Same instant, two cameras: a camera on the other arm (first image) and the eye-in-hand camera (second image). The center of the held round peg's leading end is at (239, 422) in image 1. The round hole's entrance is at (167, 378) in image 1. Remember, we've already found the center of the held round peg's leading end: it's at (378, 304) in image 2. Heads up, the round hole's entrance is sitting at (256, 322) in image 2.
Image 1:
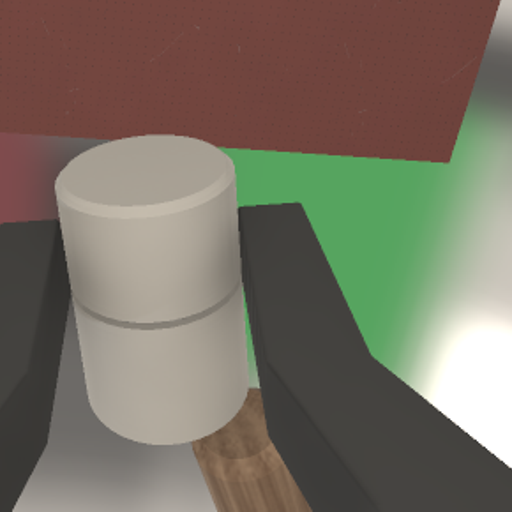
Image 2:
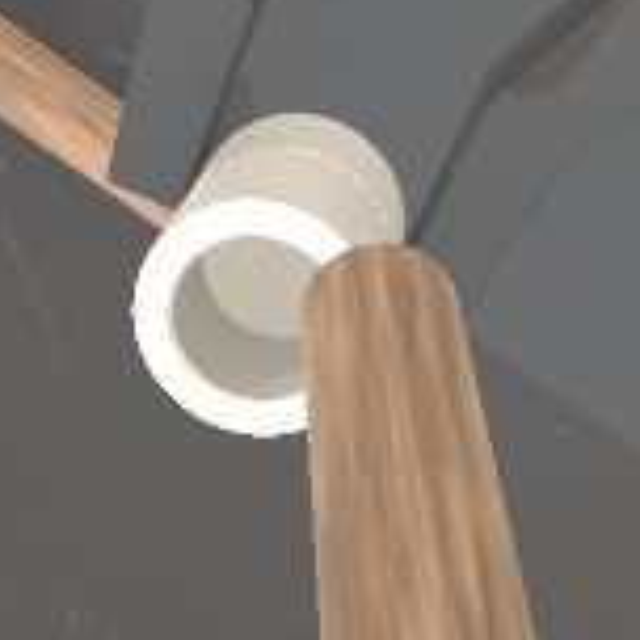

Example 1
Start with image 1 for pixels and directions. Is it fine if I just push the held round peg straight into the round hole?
Not yet. Tilt the held round peg's back end 12° left and 5° closer to the camera, pivoting on its tip. Shift the held round peg 10.2 mm left and 7.8 mm farther from the camera. Then guide it straight in.

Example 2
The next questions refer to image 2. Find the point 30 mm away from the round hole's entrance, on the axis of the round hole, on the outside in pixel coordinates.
(203, 449)

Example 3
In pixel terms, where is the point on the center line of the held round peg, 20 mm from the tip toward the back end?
(394, 415)

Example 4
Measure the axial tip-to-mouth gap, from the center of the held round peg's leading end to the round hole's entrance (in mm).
1.6

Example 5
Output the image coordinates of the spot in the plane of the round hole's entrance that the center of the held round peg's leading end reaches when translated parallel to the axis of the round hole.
(379, 298)

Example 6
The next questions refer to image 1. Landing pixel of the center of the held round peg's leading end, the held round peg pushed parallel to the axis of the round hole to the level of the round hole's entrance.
(238, 413)

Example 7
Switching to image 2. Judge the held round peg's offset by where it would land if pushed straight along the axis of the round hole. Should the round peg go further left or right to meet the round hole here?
left

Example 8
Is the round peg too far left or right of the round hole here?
right
